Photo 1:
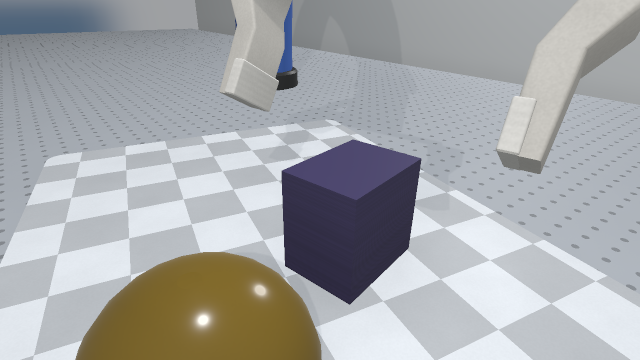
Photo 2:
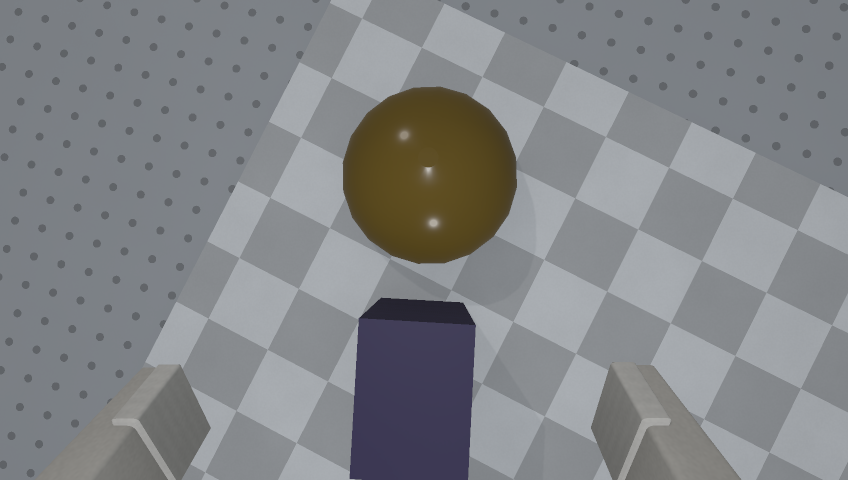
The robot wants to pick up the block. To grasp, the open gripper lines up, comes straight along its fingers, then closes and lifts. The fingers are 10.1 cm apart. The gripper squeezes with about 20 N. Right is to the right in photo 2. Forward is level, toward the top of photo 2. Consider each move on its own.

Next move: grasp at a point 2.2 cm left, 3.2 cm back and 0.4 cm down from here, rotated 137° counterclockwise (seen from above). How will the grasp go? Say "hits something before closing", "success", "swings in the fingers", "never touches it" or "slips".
never touches it

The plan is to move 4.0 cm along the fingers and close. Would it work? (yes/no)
yes

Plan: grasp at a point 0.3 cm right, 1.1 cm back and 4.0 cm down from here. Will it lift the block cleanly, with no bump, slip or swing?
Yes.
